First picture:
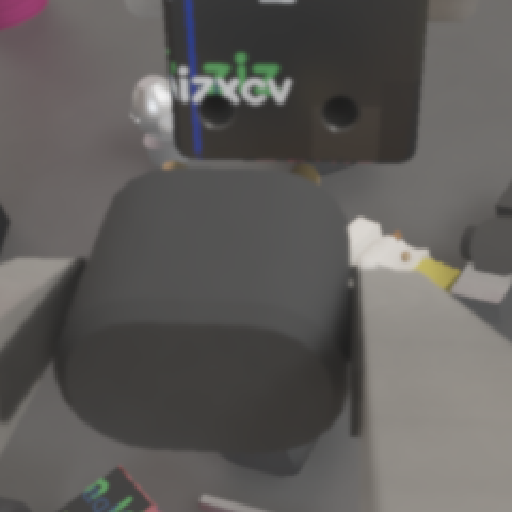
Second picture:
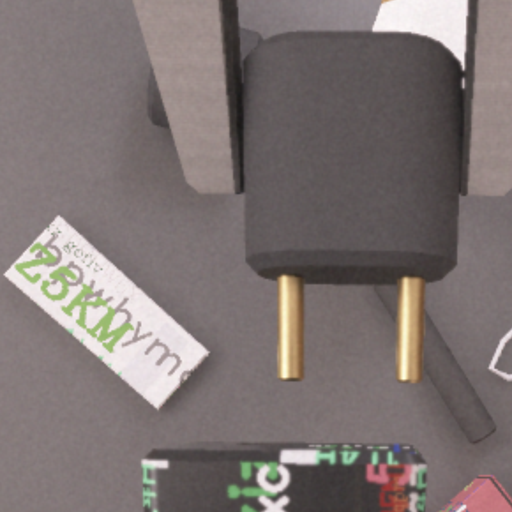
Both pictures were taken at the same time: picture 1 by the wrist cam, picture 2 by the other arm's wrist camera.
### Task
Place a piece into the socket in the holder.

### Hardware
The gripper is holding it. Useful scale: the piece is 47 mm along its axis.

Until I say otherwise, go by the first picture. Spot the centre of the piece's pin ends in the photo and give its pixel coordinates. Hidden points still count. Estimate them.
[239, 173]
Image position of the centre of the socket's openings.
[278, 112]
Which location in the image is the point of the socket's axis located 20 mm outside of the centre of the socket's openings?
[268, 179]
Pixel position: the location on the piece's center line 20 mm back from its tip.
[225, 250]
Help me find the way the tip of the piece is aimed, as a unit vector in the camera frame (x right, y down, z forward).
[0.07, -0.59, 0.81]
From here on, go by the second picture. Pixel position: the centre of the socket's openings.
[315, 444]
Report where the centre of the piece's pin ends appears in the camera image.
[350, 382]
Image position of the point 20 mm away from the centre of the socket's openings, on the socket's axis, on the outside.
[315, 312]
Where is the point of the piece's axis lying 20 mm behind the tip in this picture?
[351, 251]
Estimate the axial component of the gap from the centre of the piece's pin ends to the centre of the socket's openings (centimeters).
1.0
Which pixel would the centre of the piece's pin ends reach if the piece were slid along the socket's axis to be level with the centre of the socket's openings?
[349, 444]
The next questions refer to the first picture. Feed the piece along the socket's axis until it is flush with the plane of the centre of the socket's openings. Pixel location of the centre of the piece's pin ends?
[246, 141]
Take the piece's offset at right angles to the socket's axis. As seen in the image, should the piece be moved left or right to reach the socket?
Right
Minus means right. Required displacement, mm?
-4 mm
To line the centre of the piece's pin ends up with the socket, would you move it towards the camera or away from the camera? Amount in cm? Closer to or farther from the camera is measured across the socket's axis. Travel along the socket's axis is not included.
0.6 cm towards
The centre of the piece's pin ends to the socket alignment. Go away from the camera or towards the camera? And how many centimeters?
0.6 cm towards
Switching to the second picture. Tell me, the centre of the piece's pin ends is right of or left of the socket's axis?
right
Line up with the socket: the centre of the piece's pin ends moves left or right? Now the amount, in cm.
0.5 cm left
